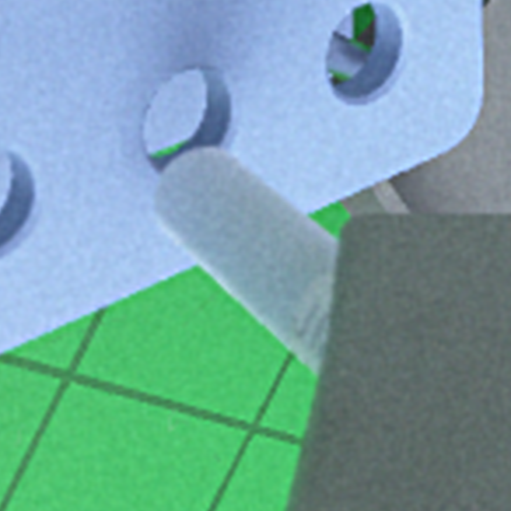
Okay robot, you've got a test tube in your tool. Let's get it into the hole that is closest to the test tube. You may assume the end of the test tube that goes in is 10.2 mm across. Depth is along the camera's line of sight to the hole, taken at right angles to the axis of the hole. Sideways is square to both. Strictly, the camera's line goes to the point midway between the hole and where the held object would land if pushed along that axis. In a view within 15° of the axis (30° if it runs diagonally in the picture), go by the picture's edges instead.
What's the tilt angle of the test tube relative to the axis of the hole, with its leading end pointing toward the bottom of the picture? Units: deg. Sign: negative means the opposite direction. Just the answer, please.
-6

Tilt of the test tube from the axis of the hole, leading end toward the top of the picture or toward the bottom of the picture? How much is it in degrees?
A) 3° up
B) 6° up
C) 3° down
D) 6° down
B

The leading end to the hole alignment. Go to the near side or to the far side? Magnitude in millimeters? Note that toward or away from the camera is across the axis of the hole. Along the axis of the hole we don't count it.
0 mm

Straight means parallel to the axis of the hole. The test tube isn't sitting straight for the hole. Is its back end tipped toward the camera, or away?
Toward

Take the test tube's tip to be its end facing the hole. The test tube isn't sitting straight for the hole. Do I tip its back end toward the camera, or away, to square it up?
Away
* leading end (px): (195, 190)
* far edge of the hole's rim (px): (226, 143)
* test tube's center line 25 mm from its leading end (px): (327, 306)
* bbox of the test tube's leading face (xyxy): [153, 148, 236, 232]
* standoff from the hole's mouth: 6 mm
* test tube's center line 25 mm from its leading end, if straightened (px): (357, 288)
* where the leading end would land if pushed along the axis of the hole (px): (162, 170)
